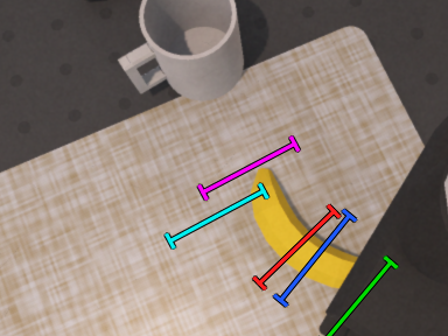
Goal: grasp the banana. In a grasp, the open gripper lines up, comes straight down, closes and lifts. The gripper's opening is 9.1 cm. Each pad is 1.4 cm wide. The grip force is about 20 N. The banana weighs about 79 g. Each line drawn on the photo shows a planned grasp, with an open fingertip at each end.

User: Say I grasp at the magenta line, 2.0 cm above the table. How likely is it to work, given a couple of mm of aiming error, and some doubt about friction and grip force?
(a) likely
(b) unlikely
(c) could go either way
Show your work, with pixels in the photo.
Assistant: Open fingertips: [203, 192] and [294, 143]
Way in: clear.
Between the pads: nothing. They close 0.7 cm short of it.
Answer: b
